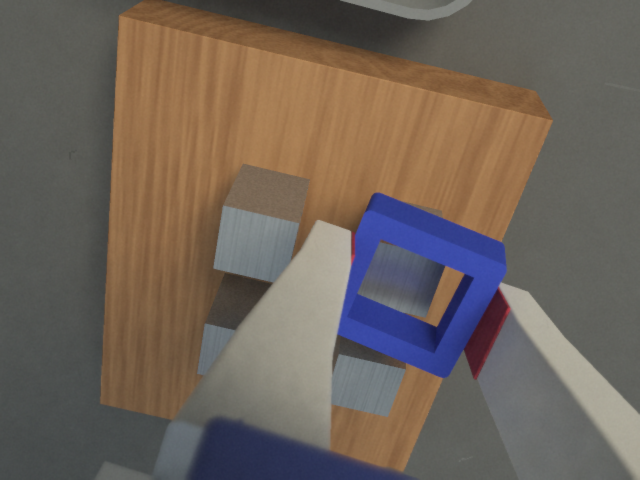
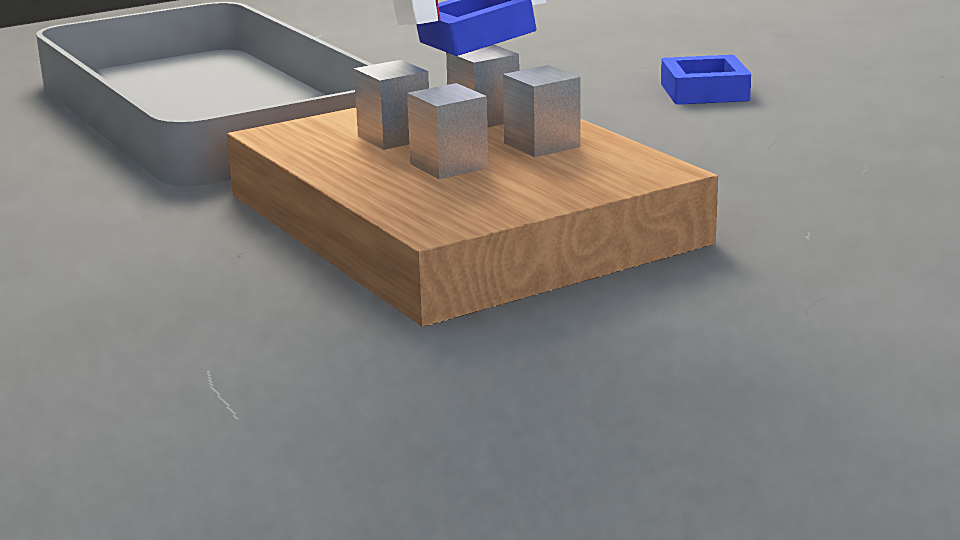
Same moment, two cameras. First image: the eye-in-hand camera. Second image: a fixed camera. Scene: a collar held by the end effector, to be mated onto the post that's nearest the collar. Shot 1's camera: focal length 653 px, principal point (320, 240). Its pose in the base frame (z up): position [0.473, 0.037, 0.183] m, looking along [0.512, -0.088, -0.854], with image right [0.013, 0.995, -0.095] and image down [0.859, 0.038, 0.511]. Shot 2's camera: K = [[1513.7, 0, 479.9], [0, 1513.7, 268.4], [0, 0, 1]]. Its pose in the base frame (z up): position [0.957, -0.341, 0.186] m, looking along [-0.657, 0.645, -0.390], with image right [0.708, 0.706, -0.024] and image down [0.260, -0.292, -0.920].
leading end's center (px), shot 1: (412, 274)
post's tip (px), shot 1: (400, 280)
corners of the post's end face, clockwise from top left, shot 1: (373, 240), (448, 258), (425, 317), (354, 301)
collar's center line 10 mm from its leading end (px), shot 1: (409, 293)
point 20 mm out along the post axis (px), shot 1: (401, 328)
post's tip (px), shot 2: (482, 52)
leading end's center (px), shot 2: (477, 36)
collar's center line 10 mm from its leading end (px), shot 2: (472, 10)
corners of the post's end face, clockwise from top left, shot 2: (446, 51), (490, 43), (519, 53), (473, 62)
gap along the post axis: 5 mm
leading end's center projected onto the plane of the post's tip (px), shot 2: (477, 48)
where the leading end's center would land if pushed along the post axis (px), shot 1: (412, 264)
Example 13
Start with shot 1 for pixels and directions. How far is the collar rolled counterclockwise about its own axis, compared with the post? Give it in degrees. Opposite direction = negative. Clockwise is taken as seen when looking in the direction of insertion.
-6
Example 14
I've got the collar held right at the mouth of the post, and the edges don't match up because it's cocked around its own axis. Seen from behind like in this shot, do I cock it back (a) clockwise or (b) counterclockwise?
b
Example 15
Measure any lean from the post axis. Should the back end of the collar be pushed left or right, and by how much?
Right, 6°
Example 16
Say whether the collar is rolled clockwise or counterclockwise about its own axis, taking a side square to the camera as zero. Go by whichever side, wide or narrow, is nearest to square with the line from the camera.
clockwise
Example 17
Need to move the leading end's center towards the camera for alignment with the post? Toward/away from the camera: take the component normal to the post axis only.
no
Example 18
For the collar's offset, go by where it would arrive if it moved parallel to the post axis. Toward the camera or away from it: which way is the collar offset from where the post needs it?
Toward
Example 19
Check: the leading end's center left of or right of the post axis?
right
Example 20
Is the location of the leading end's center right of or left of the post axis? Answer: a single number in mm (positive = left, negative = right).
-3
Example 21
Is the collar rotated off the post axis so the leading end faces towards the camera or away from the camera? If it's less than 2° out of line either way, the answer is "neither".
away
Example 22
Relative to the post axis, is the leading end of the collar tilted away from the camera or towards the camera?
away
